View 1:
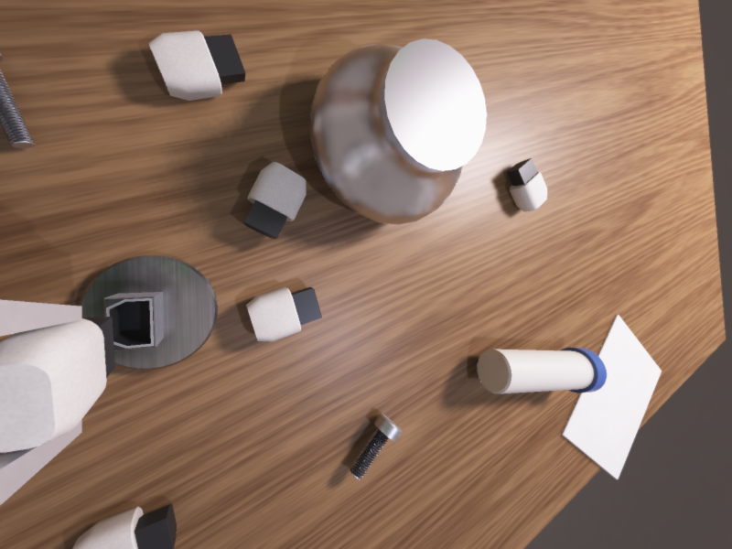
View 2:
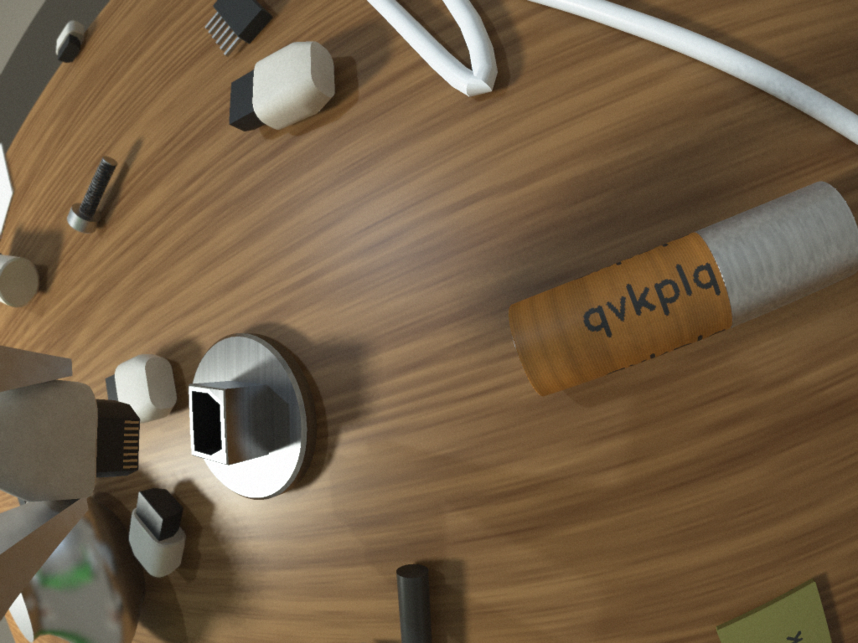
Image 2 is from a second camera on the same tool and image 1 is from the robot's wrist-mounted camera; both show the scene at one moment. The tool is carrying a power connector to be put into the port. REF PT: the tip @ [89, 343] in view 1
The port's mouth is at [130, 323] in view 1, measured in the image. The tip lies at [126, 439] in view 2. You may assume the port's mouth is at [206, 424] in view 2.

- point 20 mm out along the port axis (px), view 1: [110, 337]
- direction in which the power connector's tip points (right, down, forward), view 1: [-0.38, -0.17, 0.91]
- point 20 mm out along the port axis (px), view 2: [139, 434]
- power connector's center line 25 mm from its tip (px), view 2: [18, 438]
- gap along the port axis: 25 mm
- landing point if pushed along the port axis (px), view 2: [214, 425]
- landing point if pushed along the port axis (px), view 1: [119, 324]

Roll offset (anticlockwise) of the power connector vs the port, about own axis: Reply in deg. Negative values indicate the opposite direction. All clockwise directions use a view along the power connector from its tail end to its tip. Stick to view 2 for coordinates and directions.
-1

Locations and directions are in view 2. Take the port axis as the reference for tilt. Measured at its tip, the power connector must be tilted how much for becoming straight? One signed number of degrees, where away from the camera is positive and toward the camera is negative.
-3°

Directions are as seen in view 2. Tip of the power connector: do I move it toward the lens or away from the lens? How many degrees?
Toward the lens, 3°

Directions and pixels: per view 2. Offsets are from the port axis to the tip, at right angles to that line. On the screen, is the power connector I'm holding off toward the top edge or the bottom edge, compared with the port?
bottom

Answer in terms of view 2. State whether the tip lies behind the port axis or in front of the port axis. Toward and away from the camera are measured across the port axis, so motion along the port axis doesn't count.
in front

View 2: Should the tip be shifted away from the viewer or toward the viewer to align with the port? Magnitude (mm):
away, 3 mm

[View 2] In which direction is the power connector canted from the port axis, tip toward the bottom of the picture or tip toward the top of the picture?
down

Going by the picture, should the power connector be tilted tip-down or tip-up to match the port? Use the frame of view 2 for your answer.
tip-up

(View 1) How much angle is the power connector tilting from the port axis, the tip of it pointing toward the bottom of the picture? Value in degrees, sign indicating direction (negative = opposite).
-7
